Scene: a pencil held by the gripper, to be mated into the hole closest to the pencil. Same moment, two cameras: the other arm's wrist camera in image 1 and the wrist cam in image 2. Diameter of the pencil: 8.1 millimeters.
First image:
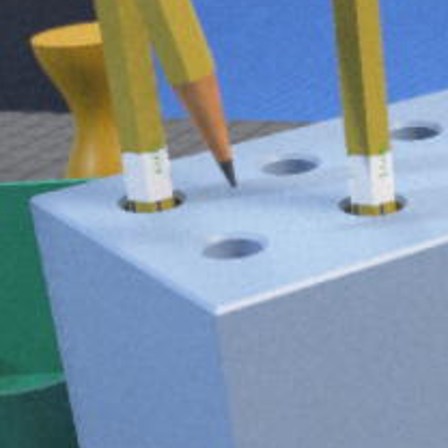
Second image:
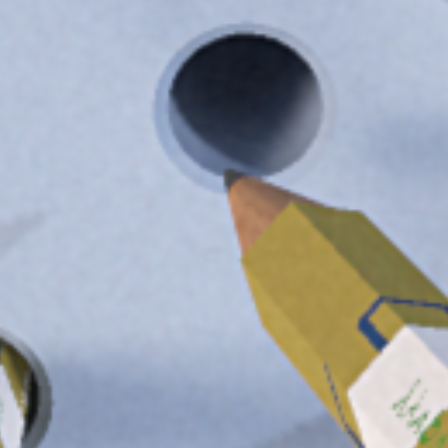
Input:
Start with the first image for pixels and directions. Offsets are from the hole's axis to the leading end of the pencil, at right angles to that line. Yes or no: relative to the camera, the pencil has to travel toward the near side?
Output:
Yes
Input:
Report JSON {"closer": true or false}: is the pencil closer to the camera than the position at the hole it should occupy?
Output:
{"closer": false}
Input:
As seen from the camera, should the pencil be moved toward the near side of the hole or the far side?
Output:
near
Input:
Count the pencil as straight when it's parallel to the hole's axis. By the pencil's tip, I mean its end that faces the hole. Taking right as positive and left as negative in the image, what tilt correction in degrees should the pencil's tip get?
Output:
-13.1°
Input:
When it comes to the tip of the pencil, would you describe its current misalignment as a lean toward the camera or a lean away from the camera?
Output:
Toward
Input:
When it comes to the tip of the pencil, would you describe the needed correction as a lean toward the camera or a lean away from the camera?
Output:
Away
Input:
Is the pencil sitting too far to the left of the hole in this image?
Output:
No
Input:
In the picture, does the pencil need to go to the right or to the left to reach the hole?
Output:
It needs to go to the left.
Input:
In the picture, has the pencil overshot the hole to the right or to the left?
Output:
It has overshot to the right.
